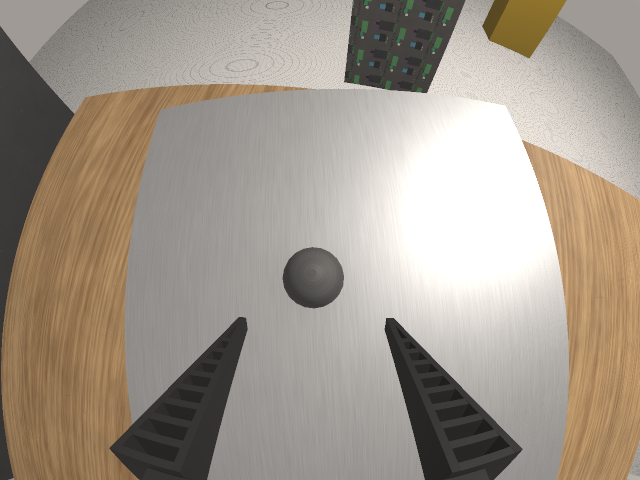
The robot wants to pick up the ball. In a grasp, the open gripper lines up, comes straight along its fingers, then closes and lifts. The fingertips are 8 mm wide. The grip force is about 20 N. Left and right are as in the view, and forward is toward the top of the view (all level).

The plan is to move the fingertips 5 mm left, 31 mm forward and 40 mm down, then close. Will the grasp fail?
No.

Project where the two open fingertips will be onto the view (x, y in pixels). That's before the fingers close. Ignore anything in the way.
[255, 278] and [363, 279]

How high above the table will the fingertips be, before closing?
27 mm
